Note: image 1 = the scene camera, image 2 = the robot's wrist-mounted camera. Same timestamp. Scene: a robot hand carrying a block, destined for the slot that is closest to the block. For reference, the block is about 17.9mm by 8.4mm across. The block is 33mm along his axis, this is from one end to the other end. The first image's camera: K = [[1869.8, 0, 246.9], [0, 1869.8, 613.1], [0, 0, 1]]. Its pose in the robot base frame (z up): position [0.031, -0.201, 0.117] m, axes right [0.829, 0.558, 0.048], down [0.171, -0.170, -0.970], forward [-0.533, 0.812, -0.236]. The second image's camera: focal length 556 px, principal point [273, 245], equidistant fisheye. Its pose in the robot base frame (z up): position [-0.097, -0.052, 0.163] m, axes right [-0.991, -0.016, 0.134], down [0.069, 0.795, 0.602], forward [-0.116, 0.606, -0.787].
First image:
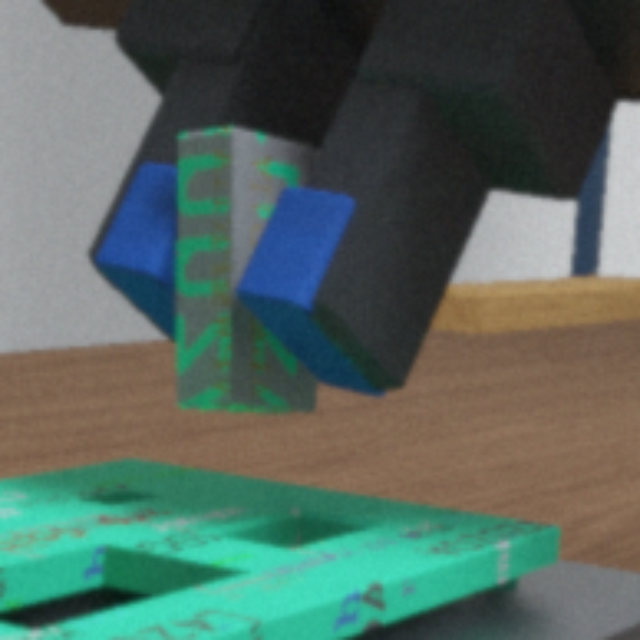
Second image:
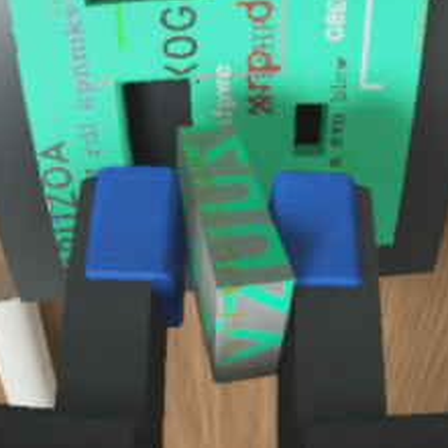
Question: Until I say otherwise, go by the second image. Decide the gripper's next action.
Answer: Tilt the block's back end 8° to the left and 6° nearer to the camera, pivoting on its tip. Twist it 4° anticlockwise, as seen from its back end. Shift the block 7.5 mm to the left. Then guide it straight in.
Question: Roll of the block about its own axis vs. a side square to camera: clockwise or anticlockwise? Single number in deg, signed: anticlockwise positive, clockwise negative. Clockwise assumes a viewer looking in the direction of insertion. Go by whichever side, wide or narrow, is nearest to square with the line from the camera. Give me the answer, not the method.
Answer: -14
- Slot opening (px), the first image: [294, 528]
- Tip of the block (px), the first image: [248, 410]
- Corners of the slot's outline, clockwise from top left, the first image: [203, 532], [299, 510], [381, 523], [288, 548]
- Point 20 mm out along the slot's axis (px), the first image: [303, 366]
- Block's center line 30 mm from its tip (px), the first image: [250, 165]
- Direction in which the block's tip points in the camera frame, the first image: [-0.01, 1.00, 0.07]
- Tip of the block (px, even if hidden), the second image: [203, 172]
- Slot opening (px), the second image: [159, 138]
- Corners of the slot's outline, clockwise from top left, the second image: [118, 84], [190, 78], [197, 188], [132, 192]
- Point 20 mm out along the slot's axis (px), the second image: [154, 198]
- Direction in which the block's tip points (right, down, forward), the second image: [-0.26, -0.68, 0.69]
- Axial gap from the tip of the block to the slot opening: 13.7 mm
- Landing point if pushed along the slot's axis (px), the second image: [201, 134]
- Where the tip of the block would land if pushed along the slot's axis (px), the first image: [242, 519]
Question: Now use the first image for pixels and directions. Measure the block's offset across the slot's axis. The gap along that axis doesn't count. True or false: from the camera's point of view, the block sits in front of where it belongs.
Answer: False
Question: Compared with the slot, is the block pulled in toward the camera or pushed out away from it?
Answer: Pushed out
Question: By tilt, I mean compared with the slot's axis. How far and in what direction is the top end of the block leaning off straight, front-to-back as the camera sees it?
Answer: 10° away from the camera
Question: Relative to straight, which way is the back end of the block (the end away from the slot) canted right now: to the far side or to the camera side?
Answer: Far side
